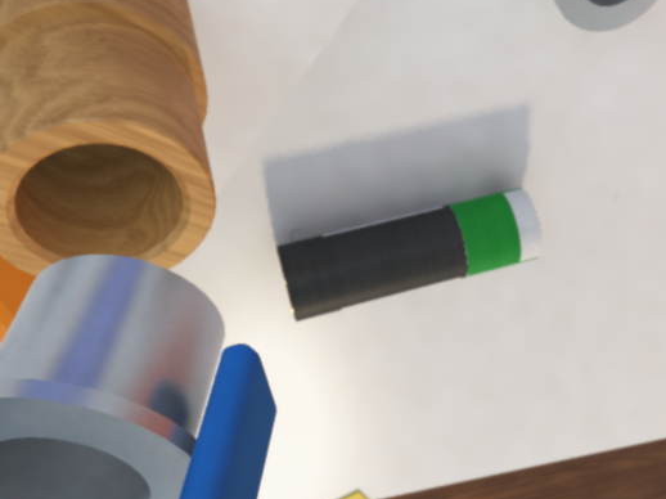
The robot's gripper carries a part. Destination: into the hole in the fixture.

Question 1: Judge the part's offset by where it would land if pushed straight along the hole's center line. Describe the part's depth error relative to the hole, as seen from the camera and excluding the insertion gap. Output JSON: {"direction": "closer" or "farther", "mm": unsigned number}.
{"direction": "closer", "mm": 8.8}
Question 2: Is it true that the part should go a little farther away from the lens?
Yes
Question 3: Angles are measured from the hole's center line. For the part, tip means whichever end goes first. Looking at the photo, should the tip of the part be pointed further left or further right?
It should be pointed further left.
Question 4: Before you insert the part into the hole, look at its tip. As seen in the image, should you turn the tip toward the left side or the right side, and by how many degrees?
The left side, 20 degrees
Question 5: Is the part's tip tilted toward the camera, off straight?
Yes.
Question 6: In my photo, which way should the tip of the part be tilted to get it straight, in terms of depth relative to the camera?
Away from the camera
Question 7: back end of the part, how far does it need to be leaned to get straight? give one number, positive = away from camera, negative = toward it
-5°
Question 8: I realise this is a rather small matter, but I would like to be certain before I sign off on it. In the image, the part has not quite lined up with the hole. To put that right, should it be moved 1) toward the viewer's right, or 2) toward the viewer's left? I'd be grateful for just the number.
2
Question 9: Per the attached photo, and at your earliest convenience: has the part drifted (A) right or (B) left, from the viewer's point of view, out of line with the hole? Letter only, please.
A
